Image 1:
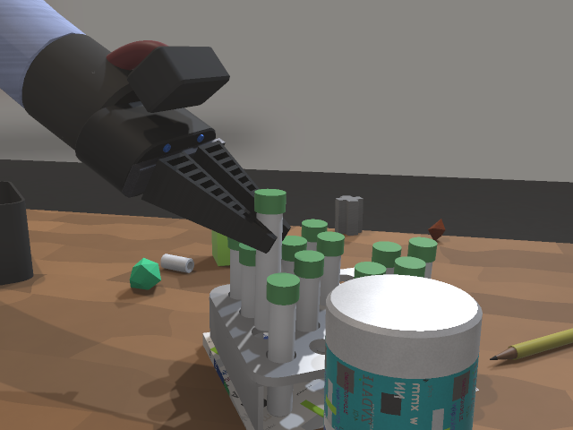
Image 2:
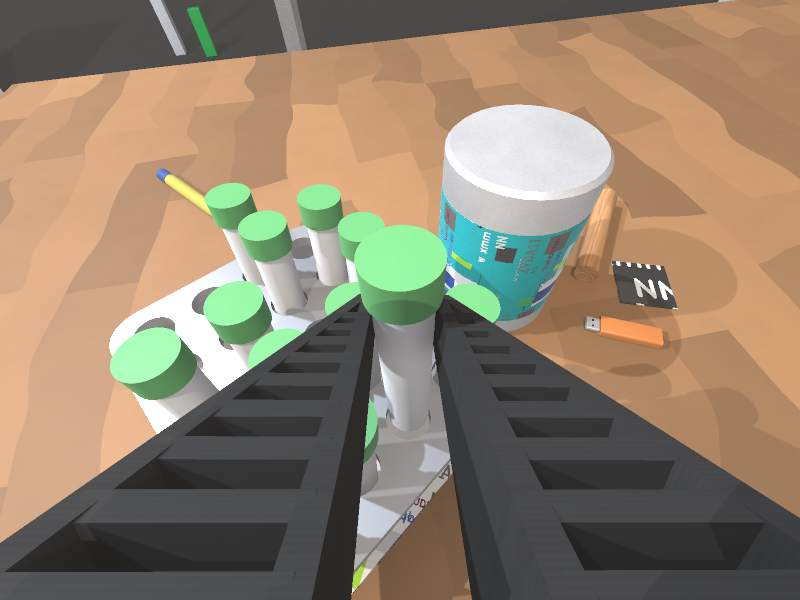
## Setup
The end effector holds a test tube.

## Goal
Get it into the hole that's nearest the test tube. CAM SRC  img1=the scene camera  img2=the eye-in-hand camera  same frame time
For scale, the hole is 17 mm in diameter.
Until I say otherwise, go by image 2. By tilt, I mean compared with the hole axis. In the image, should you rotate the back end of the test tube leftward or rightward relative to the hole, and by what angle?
Rightward, 3°

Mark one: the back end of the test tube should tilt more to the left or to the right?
right

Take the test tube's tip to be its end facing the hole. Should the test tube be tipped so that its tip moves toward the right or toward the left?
Its tip should move toward the left.

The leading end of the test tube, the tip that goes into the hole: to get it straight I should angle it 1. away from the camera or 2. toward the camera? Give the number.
2

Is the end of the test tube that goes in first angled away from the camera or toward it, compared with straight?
away

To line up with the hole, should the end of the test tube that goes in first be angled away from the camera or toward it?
toward
